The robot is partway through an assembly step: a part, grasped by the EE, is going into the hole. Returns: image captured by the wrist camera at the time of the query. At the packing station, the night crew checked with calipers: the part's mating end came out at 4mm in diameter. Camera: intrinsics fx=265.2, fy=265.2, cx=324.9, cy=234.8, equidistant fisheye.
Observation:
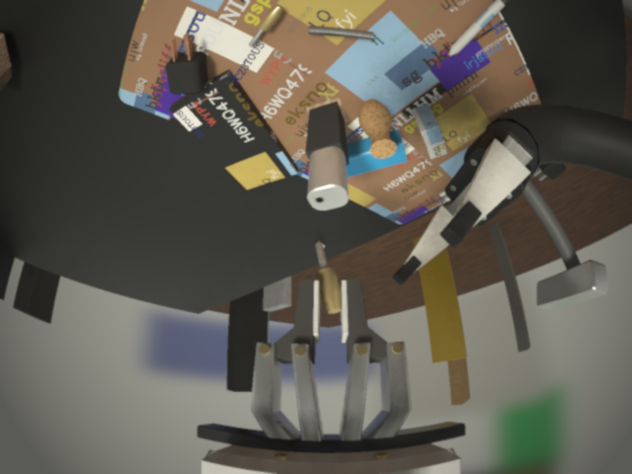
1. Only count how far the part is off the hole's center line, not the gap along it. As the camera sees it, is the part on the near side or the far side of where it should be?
the near side

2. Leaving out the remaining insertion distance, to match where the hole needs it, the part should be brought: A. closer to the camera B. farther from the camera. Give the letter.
B

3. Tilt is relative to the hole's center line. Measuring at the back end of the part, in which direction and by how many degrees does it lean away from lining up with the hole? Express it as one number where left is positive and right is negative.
-12°
